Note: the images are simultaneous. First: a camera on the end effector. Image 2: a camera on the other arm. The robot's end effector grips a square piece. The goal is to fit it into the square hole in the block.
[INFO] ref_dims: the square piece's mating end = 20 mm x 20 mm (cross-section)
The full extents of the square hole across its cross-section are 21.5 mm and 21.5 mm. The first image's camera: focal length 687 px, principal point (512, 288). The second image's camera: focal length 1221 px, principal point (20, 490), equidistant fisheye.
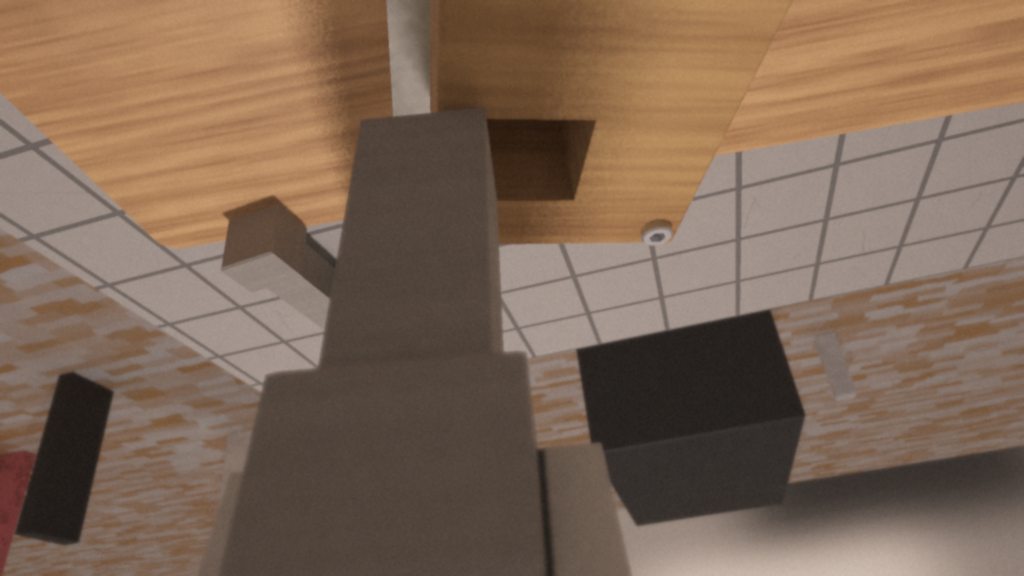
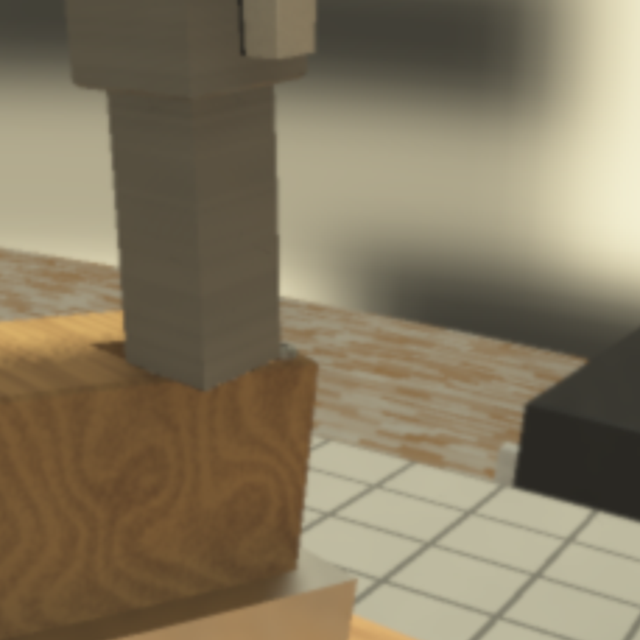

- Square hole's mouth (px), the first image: (526, 163)
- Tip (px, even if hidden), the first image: (433, 160)
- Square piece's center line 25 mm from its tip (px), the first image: (427, 265)
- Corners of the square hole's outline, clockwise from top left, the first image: (470, 118), (596, 119), (574, 200), (464, 201)
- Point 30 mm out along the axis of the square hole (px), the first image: (546, 305)
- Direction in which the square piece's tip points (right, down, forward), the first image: [-0.04, -0.75, 0.66]
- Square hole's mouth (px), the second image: (164, 351)
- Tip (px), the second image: (203, 362)
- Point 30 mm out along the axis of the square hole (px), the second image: (171, 198)
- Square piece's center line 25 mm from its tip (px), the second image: (197, 231)
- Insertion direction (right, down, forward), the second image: [-0.02, 0.93, 0.35]
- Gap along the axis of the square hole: 2.2 mm
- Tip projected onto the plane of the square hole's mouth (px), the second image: (202, 374)
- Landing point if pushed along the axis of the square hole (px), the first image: (432, 150)
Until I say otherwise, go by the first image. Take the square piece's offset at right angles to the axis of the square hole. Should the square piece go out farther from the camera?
Yes
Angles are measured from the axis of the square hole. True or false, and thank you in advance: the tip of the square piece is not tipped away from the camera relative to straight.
False
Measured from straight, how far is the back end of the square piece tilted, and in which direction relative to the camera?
10°, toward the camera
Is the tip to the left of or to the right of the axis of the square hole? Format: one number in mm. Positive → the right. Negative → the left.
-16.4
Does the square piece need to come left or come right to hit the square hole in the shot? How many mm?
Right, 16.4 mm
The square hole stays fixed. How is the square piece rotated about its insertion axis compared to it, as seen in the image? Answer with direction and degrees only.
counterclockwise 10 degrees
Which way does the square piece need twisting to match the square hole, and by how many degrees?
Clockwise, 10°
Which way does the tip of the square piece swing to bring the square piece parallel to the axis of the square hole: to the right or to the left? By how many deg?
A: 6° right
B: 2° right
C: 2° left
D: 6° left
C
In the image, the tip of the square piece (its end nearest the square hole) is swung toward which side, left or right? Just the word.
right
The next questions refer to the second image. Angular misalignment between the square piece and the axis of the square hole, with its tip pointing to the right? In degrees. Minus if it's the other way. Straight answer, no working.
5
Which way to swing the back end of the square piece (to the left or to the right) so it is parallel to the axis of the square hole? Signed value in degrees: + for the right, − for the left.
5
